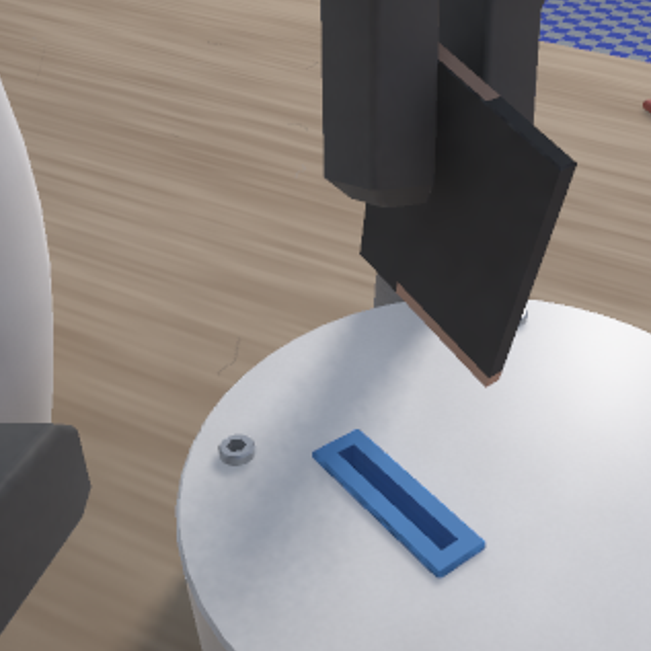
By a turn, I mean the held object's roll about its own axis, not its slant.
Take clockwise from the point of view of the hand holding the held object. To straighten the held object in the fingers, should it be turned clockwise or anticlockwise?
Clockwise
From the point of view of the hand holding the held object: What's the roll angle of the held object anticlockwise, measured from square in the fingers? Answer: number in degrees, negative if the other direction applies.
+5
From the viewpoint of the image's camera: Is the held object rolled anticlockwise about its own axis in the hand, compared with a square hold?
Yes
